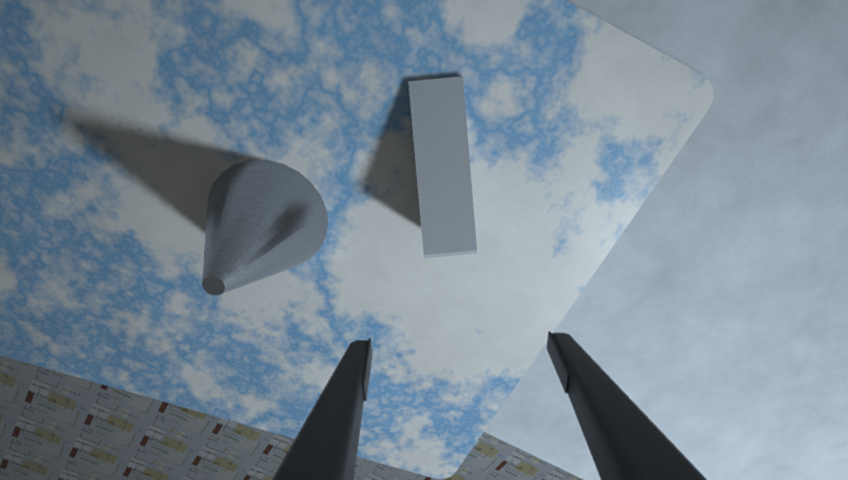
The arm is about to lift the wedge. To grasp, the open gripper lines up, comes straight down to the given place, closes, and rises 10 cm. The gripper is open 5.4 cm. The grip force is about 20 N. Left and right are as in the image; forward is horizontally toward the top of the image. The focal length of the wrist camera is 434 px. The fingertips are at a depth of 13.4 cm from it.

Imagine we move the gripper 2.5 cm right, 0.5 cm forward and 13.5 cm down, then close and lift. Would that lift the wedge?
No
